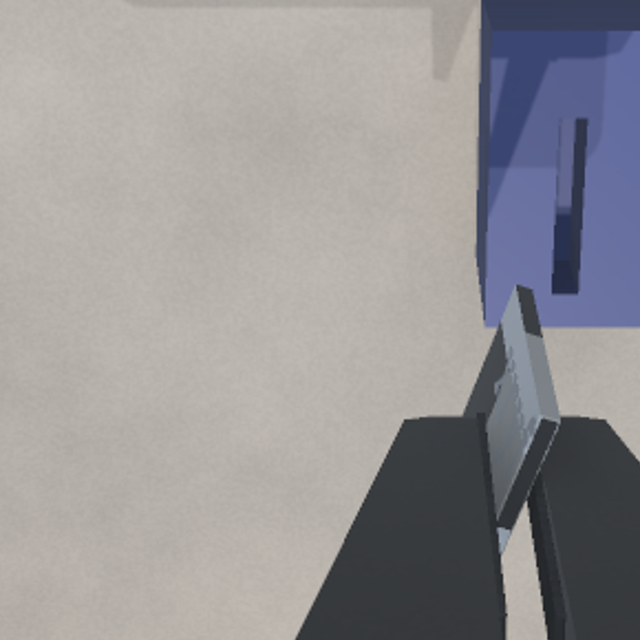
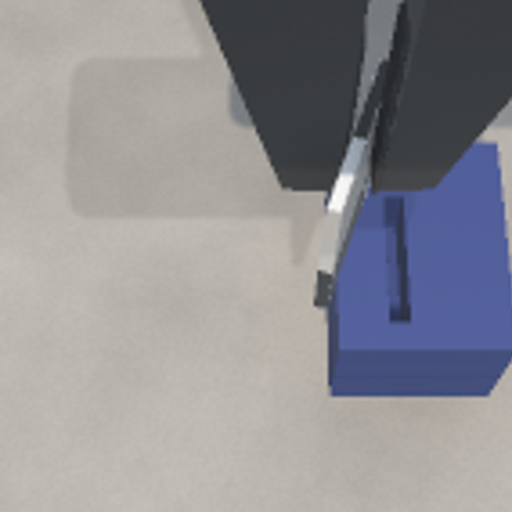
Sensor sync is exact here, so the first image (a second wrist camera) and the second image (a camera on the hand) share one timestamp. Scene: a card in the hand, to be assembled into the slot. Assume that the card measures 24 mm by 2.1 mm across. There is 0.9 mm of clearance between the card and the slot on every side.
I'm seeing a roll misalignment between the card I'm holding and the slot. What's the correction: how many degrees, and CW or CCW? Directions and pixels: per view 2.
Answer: 19° CCW
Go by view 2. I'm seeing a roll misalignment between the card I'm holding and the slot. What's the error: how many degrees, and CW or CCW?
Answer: 19° CW
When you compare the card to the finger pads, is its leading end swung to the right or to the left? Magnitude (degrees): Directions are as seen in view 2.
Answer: 0 degrees
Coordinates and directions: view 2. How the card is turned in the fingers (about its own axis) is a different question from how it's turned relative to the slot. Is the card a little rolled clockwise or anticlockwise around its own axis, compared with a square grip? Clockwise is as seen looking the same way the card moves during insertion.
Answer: Clockwise
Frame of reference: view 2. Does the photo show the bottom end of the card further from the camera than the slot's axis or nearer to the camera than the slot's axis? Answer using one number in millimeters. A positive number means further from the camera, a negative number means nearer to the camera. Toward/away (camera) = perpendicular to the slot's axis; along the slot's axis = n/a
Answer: -13.5
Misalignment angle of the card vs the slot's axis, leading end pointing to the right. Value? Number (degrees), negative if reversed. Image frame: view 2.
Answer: 0
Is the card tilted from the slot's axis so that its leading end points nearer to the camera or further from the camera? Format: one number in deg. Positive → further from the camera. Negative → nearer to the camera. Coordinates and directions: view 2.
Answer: 0
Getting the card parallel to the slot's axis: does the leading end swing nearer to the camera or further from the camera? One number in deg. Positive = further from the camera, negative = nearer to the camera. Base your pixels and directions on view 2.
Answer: 0
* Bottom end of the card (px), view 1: (488,372)
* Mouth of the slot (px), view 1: (569,208)
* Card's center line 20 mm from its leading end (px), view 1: (498,457)
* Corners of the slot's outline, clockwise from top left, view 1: (559,118), (587,118), (578,294), (551,294)
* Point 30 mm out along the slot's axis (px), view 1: (598,295)
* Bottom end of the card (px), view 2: (343,241)
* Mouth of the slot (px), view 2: (396,257)
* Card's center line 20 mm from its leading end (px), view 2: (354,178)
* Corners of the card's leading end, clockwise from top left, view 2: (358,176), (371,179), (326,310), (313,306)
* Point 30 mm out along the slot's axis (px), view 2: (419,177)
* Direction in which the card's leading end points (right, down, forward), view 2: [0.00, 0.39, 0.92]
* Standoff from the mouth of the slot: 28.8 mm
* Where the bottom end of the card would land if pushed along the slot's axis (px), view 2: (331,310)
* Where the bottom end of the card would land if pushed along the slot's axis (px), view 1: (477,280)
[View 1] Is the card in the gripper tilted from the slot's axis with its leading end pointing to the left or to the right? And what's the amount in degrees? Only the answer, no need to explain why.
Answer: 0 degrees
